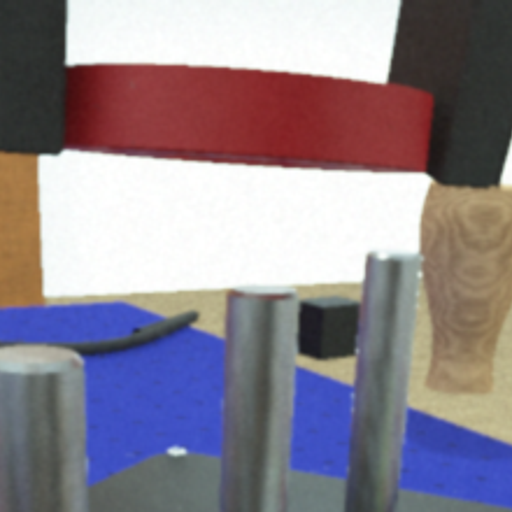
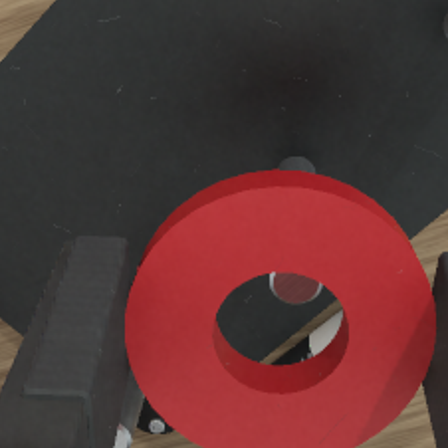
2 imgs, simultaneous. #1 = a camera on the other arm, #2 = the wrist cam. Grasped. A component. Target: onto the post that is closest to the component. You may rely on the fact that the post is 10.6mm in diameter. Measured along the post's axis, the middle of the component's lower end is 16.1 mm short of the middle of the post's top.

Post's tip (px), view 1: (262, 288)
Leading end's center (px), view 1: (238, 161)
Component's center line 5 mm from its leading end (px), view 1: (240, 121)
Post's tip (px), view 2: (296, 282)
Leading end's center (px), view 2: (279, 309)
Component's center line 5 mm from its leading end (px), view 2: (280, 322)
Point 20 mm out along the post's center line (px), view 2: (296, 338)
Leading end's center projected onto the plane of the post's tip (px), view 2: (280, 266)
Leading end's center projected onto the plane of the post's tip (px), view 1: (234, 284)
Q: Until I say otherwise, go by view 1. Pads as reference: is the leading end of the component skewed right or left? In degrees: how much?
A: 0°
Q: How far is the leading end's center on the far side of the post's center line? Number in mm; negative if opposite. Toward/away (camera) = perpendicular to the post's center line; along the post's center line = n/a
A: +2
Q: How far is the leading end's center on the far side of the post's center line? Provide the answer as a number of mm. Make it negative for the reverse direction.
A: +2
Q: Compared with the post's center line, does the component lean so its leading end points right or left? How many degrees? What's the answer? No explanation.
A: 1° left
